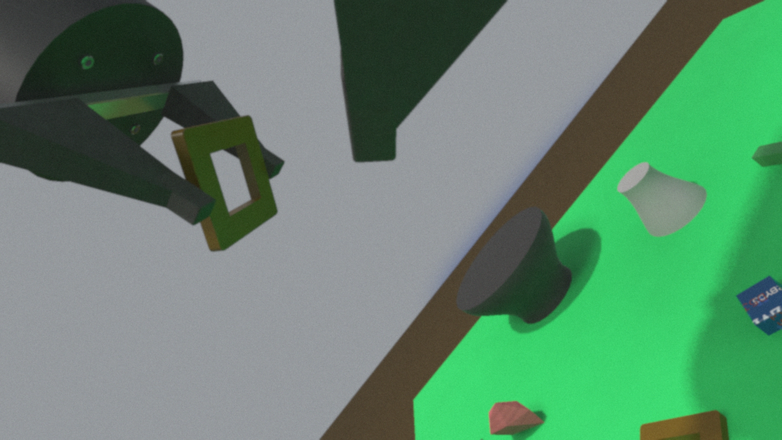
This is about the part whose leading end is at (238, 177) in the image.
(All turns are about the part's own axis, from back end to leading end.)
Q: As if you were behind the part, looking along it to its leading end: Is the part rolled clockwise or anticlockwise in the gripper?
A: anticlockwise
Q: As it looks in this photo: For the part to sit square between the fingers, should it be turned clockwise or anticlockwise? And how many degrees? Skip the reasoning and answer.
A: anticlockwise, 2°
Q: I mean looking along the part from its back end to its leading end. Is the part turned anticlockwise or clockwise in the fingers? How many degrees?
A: anticlockwise, 2°
